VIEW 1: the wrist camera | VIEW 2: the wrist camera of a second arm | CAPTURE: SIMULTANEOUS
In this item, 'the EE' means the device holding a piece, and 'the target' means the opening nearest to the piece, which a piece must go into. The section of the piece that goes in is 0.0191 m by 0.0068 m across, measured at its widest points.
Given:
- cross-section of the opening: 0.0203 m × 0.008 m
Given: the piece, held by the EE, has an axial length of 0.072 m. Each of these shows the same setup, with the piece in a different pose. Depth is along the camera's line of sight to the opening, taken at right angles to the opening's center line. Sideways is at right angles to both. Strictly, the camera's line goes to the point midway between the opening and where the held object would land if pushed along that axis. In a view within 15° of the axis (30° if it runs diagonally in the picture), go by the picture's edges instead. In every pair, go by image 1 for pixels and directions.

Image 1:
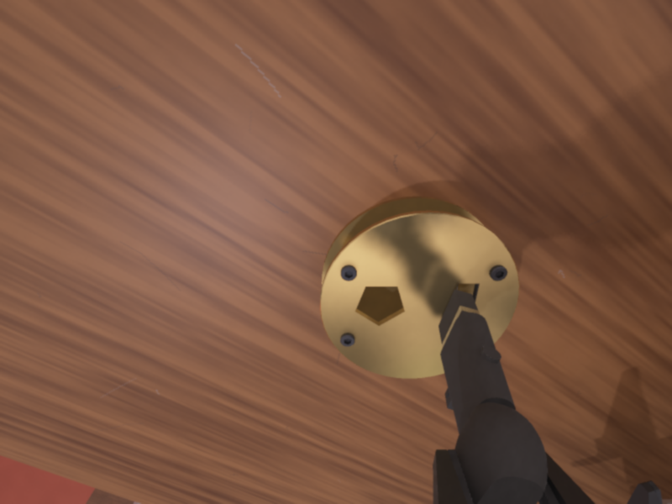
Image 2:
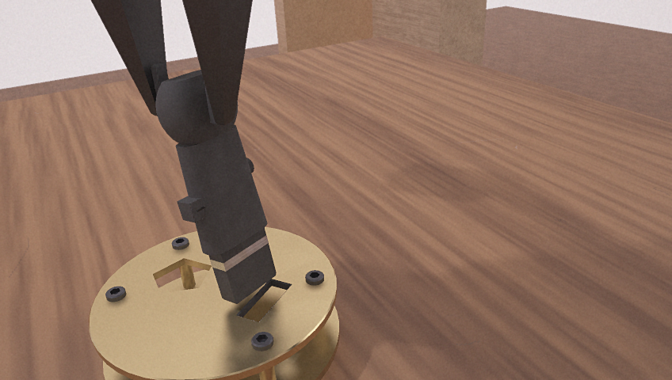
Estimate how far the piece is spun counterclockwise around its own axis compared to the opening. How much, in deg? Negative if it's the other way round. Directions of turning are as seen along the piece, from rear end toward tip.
-12
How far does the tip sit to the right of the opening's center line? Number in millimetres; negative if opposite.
-5
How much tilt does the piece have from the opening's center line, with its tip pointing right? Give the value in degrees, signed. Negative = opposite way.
7
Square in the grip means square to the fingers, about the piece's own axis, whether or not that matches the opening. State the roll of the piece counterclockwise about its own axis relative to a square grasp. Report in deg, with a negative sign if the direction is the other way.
-12
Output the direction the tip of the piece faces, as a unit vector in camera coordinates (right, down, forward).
[0.16, -0.41, 0.90]

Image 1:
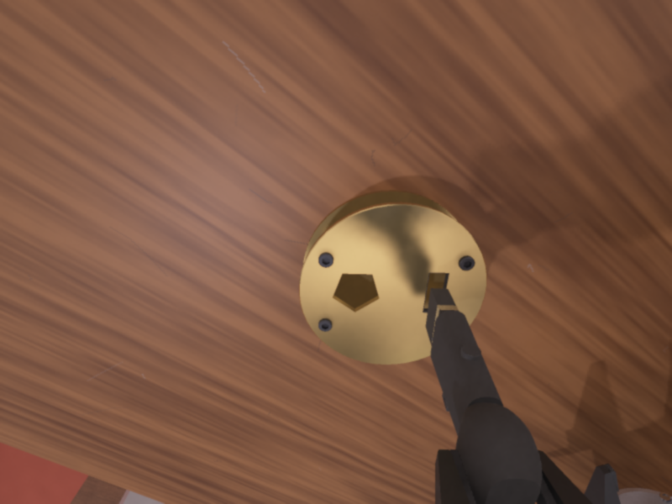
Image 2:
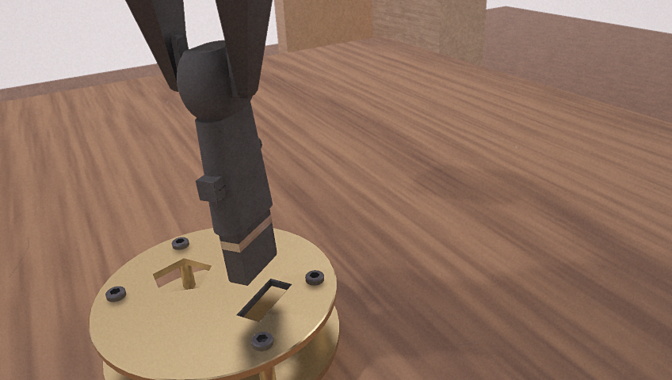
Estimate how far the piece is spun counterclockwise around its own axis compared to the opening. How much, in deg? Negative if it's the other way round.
1
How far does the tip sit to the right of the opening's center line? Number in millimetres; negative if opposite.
-2
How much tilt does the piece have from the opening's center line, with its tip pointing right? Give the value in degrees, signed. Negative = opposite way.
3
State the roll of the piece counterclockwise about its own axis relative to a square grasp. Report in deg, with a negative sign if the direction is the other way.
0
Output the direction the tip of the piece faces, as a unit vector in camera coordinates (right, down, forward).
[0.05, -0.42, 0.90]

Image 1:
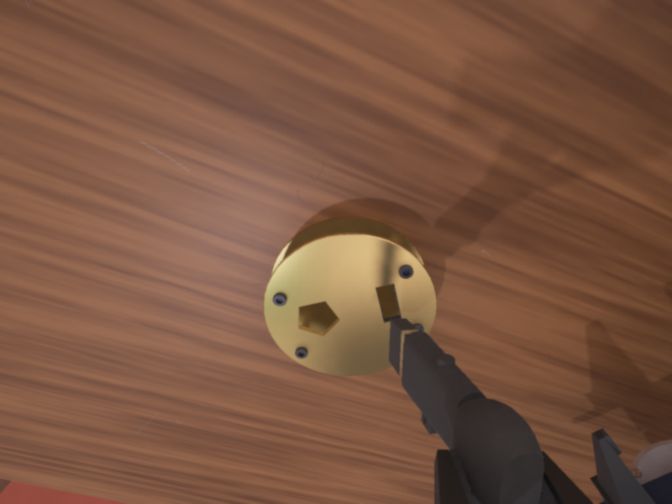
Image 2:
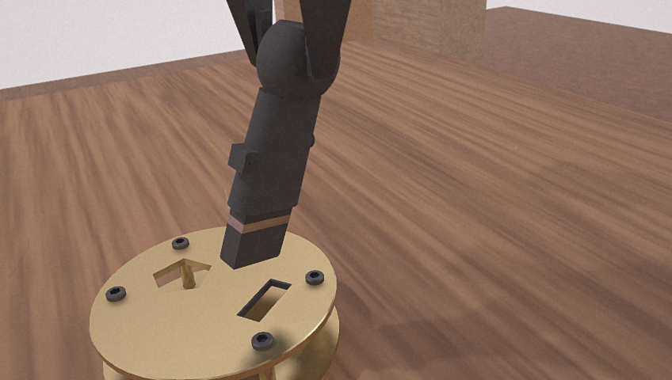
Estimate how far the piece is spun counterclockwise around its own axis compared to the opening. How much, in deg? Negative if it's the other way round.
-16
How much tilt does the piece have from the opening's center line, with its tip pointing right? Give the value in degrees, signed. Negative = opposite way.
-15
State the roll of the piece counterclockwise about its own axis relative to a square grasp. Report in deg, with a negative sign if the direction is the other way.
0
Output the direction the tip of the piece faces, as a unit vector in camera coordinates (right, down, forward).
[-0.19, -0.18, 0.96]

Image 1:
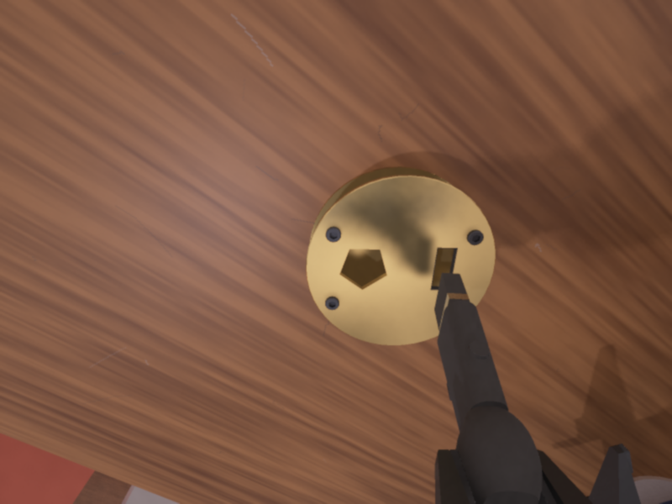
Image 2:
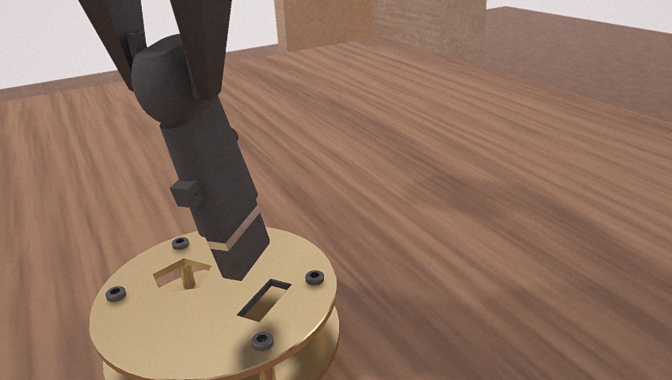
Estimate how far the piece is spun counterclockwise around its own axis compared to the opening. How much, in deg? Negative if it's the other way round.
1
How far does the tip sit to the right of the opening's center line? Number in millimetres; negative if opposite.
-4
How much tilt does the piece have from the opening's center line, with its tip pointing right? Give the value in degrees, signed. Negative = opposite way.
10
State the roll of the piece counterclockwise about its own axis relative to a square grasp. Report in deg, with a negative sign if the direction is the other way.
0
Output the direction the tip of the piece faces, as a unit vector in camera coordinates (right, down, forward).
[0.10, -0.54, 0.83]

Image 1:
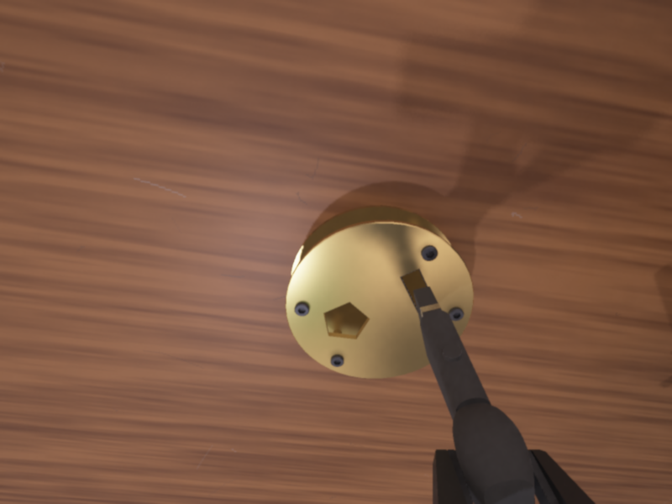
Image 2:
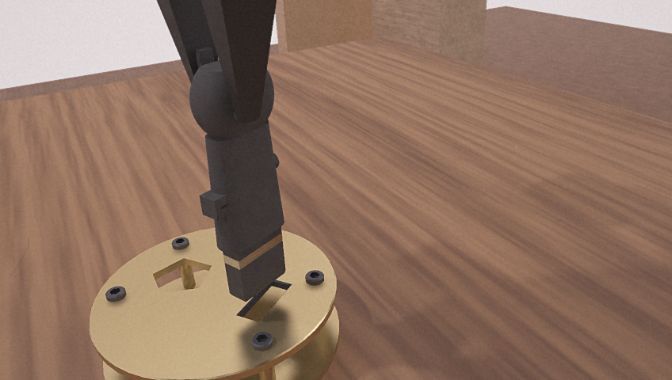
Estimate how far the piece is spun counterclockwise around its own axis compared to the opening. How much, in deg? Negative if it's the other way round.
-11
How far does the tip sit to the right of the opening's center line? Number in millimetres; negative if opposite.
0
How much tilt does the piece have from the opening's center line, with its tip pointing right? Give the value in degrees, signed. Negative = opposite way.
0
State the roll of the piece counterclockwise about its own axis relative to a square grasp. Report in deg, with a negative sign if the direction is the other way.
16
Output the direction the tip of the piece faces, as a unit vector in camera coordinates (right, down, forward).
[-0.01, -0.43, 0.90]
